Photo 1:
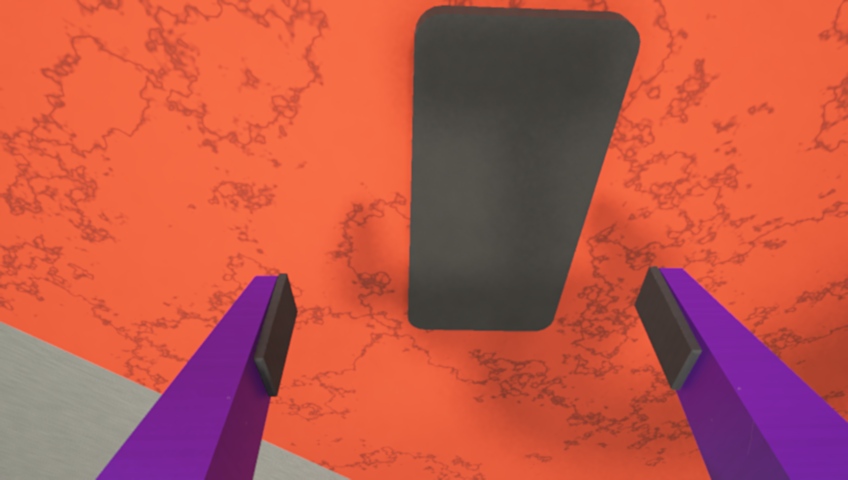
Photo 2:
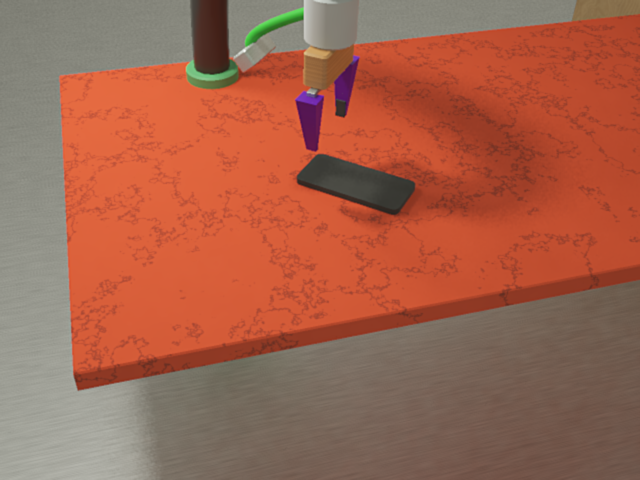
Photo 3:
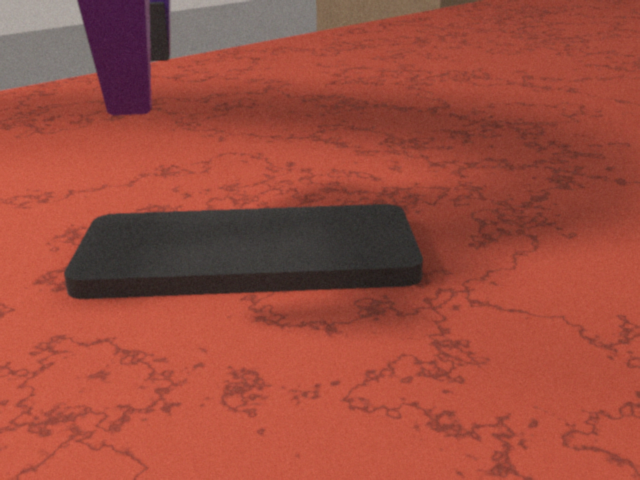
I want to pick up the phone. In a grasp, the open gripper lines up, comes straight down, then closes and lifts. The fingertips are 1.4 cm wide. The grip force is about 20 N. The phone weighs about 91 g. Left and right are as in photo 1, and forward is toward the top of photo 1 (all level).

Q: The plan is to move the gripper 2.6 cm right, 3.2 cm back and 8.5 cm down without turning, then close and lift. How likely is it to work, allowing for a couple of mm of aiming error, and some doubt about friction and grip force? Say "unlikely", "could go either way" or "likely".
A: could go either way
